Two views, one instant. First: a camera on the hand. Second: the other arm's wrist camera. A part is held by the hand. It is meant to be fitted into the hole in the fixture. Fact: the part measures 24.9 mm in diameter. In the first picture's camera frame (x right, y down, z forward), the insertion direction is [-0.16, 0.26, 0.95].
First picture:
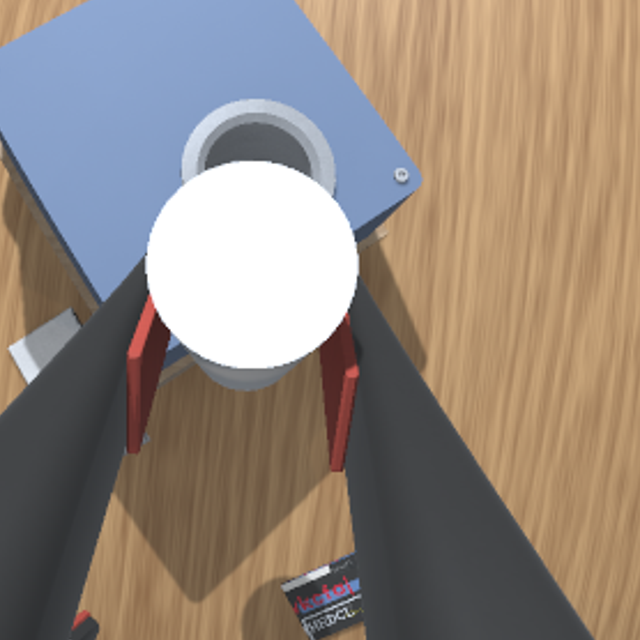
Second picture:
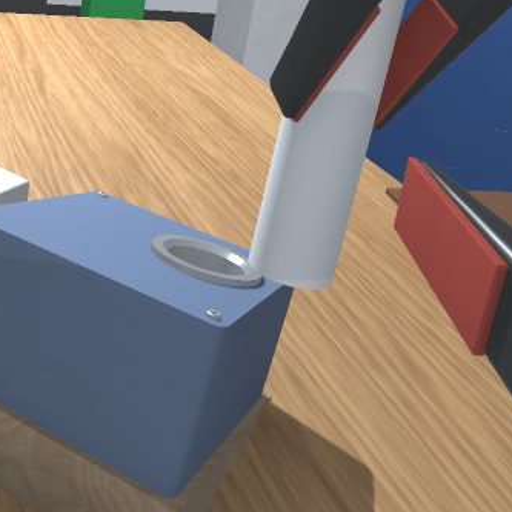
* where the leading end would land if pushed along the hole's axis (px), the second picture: [276, 314]

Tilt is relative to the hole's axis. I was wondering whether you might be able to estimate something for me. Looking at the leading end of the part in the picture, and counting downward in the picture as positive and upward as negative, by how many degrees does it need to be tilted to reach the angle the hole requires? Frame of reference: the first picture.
+2°

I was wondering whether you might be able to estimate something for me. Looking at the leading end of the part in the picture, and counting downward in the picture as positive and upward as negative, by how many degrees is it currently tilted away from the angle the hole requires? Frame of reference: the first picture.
-2°
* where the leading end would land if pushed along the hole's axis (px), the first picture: [239, 343]
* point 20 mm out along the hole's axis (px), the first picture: [270, 142]
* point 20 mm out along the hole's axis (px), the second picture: [223, 202]
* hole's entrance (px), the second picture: [207, 256]
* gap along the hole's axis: 13.8 mm

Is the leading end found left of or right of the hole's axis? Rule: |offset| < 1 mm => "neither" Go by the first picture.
left

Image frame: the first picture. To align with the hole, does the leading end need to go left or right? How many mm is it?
4.6 mm right
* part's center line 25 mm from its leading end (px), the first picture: [246, 324]
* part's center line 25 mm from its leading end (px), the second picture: [310, 189]
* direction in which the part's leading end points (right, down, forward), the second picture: [-0.20, 0.97, 0.16]
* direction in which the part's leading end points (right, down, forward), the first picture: [-0.05, 0.24, 0.97]
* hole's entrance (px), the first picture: [259, 170]

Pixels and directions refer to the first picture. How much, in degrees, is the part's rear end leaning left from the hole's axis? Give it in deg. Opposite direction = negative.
6

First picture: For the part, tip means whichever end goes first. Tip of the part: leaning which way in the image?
Right
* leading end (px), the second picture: [289, 270]

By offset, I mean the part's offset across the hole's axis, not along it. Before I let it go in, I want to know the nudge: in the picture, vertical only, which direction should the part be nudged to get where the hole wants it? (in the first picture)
Up

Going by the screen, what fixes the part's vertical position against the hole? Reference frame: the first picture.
Bring it higher
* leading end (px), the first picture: [245, 336]

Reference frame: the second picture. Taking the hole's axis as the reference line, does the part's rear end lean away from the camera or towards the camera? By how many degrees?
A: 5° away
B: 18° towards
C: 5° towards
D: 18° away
C

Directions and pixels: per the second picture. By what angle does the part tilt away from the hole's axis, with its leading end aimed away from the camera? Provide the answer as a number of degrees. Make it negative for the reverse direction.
5
